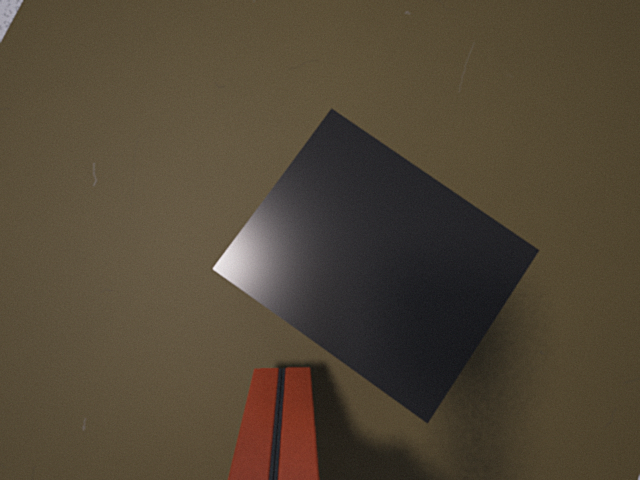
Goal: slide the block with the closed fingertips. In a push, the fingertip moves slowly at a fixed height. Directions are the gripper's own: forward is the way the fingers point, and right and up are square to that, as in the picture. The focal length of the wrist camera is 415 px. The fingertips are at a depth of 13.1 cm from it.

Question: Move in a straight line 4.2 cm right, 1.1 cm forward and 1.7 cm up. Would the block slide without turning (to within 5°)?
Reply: No
